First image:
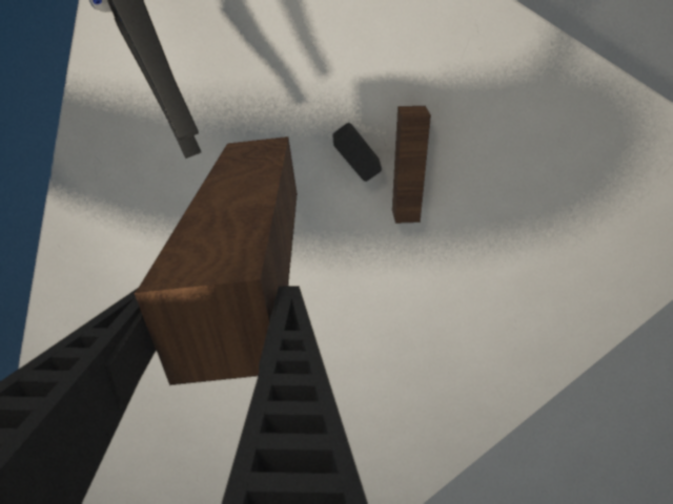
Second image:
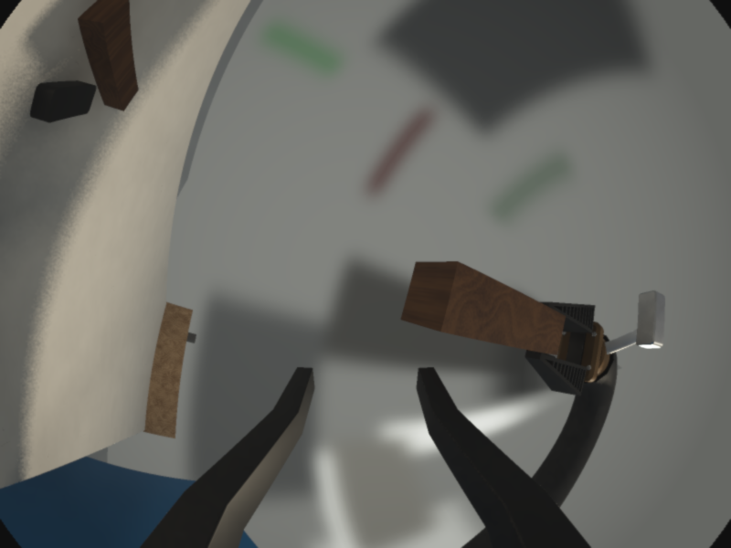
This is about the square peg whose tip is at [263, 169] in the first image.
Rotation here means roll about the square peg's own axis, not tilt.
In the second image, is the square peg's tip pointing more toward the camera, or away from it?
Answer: toward

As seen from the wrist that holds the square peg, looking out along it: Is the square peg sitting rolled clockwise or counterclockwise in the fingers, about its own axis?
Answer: counterclockwise

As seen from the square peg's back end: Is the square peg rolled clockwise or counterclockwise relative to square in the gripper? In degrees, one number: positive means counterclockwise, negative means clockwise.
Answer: +6

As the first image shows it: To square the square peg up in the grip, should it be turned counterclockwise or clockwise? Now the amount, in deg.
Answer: 6° clockwise

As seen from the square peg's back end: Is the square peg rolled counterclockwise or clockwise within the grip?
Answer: counterclockwise
